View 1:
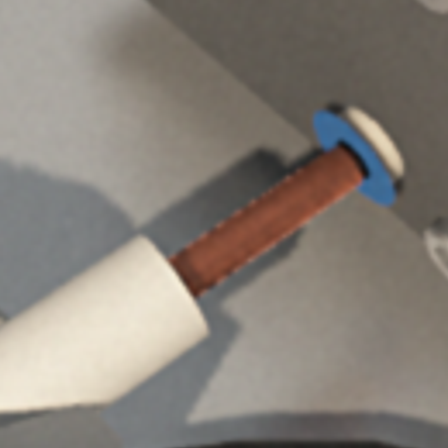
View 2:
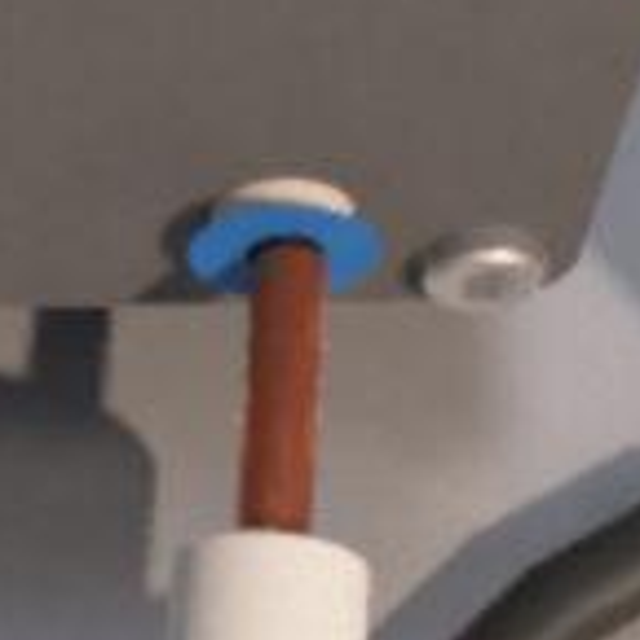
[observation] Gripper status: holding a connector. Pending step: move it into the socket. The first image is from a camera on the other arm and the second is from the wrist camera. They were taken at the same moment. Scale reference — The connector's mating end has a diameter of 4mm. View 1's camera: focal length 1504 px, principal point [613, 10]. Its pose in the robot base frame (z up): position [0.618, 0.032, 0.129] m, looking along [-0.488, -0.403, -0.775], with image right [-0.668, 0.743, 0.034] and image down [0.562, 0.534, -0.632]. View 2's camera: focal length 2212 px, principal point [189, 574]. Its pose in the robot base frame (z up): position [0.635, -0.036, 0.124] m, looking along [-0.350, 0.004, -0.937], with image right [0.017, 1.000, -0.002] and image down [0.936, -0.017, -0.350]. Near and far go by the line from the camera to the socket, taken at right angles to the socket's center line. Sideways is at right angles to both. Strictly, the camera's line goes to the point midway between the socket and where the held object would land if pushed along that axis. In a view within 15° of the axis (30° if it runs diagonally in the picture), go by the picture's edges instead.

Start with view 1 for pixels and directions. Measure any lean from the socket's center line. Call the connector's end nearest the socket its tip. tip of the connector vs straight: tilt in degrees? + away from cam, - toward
-3°
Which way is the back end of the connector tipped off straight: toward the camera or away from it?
The back end is tipped away from the camera.
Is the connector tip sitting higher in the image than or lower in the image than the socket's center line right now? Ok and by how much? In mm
0 mm
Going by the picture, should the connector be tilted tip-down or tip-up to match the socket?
tip-up
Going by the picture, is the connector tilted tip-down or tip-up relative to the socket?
tip-down
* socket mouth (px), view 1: [353, 158]
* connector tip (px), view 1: [353, 160]
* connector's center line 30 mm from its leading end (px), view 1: [38, 377]
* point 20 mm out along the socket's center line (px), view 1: [165, 311]
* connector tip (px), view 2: [291, 254]
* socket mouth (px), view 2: [284, 253]
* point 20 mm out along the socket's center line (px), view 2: [297, 603]
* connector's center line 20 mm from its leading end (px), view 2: [267, 605]
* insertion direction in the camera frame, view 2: [-0.02, -0.94, 0.35]
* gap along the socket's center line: 0 mm
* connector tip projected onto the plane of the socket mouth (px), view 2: [291, 250]
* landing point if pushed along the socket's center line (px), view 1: [356, 158]
